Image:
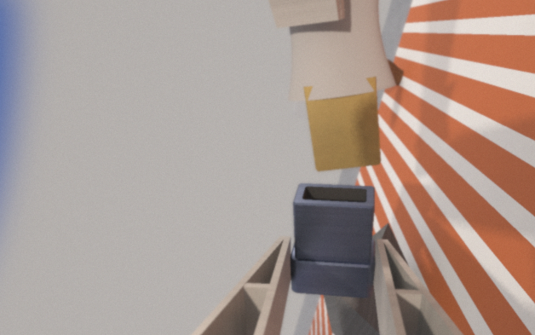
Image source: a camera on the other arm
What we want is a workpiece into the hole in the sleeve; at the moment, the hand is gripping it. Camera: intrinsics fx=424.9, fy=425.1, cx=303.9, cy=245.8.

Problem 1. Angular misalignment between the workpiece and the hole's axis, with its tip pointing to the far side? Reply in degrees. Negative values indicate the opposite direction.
-2

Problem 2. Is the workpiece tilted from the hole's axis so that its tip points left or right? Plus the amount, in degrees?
Right, 8°

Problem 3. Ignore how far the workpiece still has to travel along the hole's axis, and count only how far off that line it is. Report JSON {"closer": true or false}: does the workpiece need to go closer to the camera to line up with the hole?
{"closer": false}
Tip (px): (348, 163)
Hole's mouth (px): (334, 194)
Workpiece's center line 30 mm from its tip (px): (334, 33)
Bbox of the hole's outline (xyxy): [301, 186, 367, 202]
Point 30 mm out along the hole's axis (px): (337, 82)
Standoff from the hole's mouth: 11.3 mm
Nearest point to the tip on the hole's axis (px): (335, 156)
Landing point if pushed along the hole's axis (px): (346, 202)
